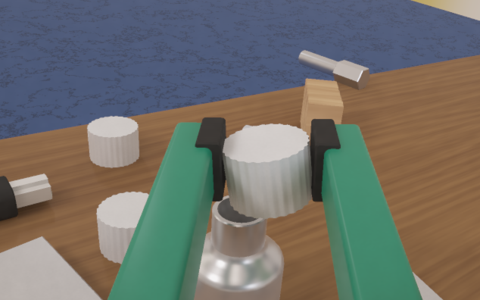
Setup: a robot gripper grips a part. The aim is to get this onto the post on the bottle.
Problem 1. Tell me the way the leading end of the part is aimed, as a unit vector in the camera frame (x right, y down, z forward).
[0.09, 0.89, 0.45]
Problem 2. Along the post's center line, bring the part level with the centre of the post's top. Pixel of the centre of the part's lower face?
(268, 224)
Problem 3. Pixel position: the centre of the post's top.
(240, 209)
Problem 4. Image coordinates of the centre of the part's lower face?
(271, 194)
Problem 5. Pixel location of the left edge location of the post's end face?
(212, 206)
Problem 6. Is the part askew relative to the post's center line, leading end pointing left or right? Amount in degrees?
Right, 11 degrees
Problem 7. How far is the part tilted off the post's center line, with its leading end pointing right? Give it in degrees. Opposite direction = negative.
+11
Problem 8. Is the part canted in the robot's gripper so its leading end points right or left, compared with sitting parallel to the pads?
Right
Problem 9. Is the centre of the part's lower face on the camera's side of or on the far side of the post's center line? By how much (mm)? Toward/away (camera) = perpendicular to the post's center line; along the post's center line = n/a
Camera's side, 7 mm
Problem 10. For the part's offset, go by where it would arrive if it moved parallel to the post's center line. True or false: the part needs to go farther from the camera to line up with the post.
True
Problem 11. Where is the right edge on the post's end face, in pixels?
(268, 211)
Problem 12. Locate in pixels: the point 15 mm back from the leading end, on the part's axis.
(266, 150)
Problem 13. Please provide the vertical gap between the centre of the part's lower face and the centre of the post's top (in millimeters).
11 mm
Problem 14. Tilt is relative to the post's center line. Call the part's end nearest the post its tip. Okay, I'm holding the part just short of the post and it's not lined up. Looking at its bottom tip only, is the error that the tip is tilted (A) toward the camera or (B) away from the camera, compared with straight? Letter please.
A
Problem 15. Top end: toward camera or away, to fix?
toward
